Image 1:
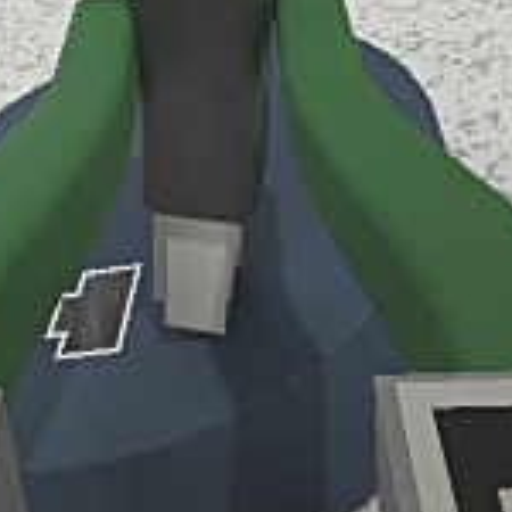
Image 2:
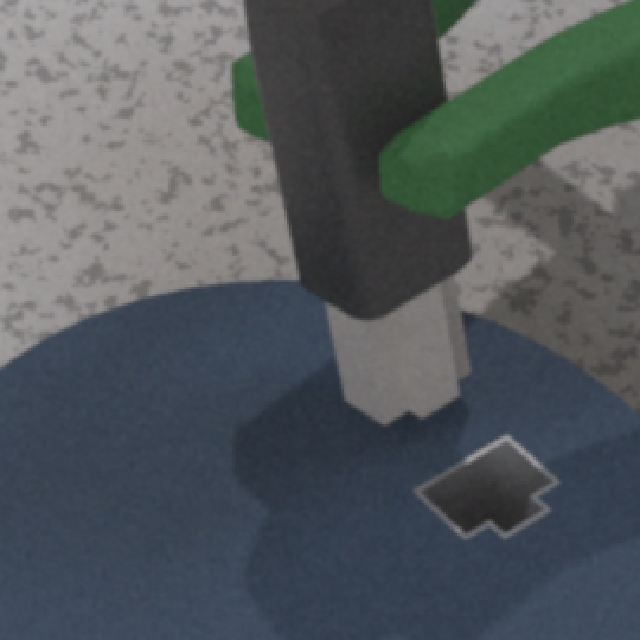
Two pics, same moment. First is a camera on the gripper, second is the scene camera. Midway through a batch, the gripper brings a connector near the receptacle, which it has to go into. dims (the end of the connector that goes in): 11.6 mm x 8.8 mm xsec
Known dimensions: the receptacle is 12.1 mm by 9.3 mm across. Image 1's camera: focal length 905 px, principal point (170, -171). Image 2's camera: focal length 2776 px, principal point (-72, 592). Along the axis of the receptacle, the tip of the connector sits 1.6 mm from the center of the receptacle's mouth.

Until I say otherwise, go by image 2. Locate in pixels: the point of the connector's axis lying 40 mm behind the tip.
(347, 62)

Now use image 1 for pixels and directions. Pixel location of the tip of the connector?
(204, 293)

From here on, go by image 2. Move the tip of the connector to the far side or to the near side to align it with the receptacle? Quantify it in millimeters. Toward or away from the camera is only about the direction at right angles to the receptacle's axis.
Near side, 10 mm

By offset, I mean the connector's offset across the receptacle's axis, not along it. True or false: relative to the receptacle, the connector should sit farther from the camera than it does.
False

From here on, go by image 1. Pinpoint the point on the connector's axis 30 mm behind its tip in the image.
(208, 57)

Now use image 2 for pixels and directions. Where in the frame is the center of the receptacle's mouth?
(486, 487)

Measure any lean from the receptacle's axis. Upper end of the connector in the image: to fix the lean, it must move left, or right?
right

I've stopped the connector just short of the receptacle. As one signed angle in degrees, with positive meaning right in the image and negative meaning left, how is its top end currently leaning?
-17°

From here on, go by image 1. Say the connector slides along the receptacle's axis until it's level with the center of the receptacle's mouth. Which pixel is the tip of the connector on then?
(209, 304)

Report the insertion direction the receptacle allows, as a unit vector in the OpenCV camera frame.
[0.31, 0.92, 0.25]

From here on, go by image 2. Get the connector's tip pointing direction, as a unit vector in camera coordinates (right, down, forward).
[0.25, 0.74, 0.62]

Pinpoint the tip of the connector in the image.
(408, 388)

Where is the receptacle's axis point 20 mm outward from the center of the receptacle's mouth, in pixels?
(516, 355)

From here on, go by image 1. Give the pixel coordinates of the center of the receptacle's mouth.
(100, 309)

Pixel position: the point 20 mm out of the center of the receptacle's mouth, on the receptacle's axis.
(43, 174)

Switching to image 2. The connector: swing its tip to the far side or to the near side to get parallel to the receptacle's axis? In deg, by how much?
Far side, 8 degrees

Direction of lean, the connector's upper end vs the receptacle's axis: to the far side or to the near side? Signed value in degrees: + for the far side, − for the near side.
8

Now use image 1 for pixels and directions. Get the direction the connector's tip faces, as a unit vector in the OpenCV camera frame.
[0.00, 0.97, 0.23]

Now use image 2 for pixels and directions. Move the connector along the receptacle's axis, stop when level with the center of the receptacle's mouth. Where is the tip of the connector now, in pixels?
(406, 398)
